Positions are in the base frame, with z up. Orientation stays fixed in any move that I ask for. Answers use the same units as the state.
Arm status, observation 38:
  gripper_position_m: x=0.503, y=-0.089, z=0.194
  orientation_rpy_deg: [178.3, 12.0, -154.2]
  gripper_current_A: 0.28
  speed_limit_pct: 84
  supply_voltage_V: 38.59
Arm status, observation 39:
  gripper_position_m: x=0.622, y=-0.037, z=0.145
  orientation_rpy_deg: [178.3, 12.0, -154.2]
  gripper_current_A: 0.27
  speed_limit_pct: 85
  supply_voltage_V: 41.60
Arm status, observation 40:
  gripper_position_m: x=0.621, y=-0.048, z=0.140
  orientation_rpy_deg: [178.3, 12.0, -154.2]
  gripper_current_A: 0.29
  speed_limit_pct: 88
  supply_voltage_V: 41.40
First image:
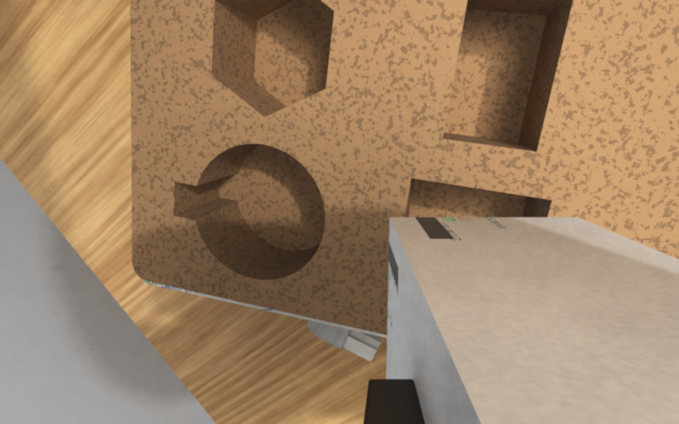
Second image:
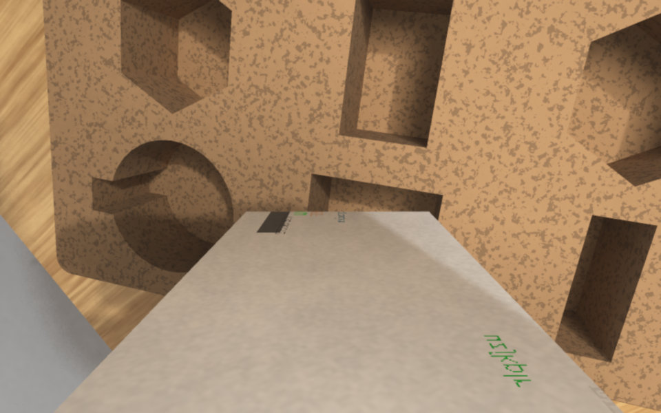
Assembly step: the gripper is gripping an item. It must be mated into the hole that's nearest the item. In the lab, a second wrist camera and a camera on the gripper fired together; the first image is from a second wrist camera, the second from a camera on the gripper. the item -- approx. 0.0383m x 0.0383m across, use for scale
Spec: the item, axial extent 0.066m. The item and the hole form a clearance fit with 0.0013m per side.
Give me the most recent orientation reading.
[178.3, 12.0, -154.2]
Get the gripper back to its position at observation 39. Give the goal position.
x=0.622, y=-0.037, z=0.145
